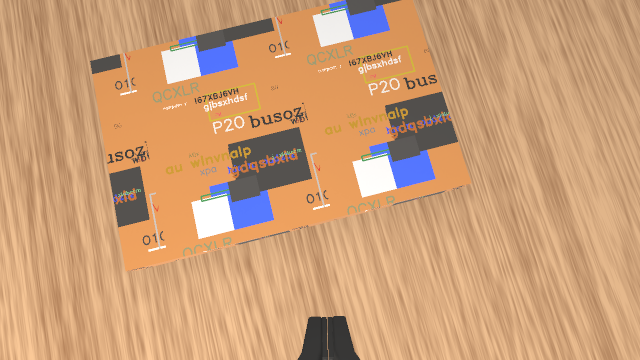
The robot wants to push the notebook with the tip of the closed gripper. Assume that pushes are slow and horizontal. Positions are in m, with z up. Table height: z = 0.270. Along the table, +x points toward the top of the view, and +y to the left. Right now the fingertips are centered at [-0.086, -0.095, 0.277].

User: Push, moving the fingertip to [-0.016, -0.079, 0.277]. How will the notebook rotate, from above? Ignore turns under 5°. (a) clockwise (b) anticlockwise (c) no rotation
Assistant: c

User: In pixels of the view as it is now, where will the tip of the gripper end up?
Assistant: [287, 151]

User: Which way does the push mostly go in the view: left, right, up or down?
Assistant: up

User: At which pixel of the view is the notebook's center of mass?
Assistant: [276, 124]

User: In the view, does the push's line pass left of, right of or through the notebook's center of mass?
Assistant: Through it

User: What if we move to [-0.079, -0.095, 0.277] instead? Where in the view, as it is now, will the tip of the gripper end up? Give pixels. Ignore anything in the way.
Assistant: [327, 313]

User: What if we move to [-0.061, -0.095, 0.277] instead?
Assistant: [327, 266]

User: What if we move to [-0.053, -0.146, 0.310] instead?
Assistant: [491, 244]

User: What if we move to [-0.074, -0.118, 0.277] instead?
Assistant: [386, 301]
